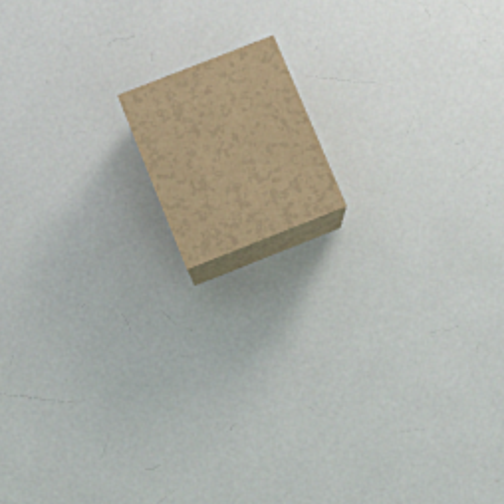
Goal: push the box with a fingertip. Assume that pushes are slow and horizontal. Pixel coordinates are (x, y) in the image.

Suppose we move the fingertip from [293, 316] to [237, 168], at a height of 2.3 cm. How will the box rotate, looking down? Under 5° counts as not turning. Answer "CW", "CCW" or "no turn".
no turn
